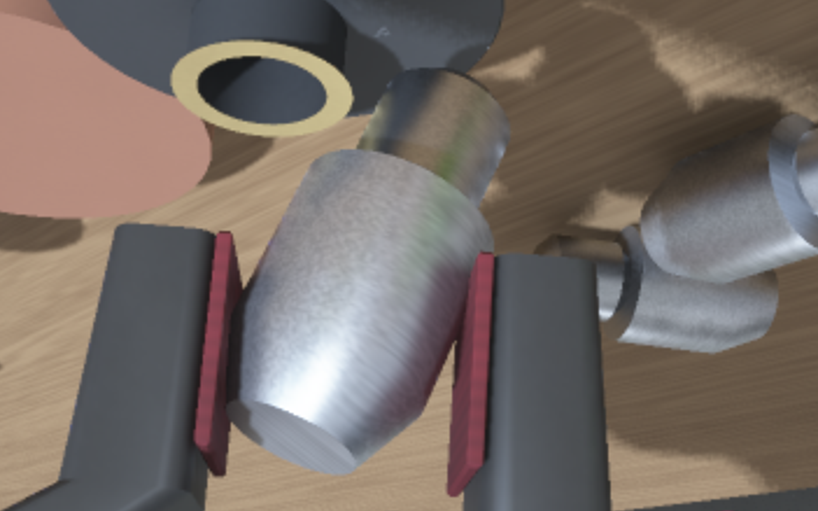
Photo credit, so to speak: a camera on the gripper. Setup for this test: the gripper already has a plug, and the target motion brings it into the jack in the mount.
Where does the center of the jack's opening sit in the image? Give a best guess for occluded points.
[261, 91]

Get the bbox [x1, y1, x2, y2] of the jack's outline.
[196, 55, 326, 124]

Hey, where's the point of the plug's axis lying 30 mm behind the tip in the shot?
[326, 364]

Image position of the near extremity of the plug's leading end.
[462, 72]

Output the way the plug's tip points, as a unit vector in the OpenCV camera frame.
[0.41, -0.83, 0.38]

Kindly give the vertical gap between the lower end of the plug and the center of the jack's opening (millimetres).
1.7 mm

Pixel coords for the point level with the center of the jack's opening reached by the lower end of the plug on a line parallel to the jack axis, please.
[455, 84]

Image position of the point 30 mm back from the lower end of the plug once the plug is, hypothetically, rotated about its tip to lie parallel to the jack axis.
[438, 403]

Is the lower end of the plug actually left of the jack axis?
No

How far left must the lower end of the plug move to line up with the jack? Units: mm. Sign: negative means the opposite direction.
18.6

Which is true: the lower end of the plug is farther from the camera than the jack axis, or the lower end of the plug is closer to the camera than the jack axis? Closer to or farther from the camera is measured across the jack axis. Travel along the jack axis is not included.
Closer

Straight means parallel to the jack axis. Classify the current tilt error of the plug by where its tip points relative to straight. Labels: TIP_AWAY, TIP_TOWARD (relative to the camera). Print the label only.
TIP_AWAY

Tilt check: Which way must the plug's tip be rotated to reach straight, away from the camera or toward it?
The tip must be rotated 5.6° toward the camera.

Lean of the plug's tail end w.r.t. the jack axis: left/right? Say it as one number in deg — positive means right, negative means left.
-19.5

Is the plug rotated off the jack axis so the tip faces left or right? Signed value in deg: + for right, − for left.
19.5
